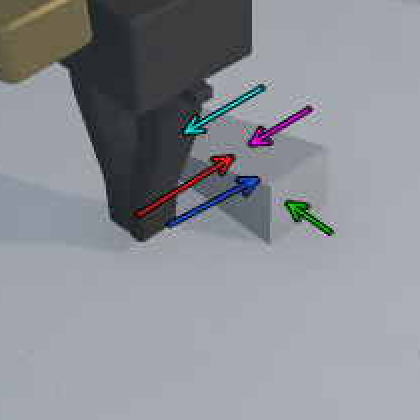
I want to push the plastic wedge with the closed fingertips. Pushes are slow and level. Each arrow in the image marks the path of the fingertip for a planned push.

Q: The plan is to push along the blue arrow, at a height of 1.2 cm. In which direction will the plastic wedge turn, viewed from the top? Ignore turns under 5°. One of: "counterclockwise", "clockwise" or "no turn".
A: counterclockwise
